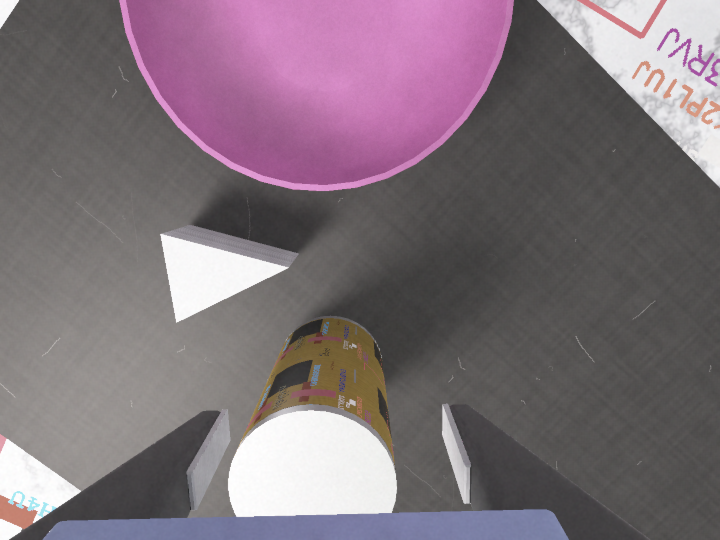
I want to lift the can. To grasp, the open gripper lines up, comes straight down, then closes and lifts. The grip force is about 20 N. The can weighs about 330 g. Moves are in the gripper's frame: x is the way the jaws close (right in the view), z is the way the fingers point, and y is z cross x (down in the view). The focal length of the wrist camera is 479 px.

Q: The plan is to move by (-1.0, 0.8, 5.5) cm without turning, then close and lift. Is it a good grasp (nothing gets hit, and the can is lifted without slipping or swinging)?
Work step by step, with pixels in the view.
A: Open fingertips: (240, 377) and (397, 373)
Their height above the table: 9.0 cm
Way in: clear.
The fingers overlap it by 3.2 cm from their tips.
They meet a corner or a slope.
That's too steep for friction to hold.
Answer: No.
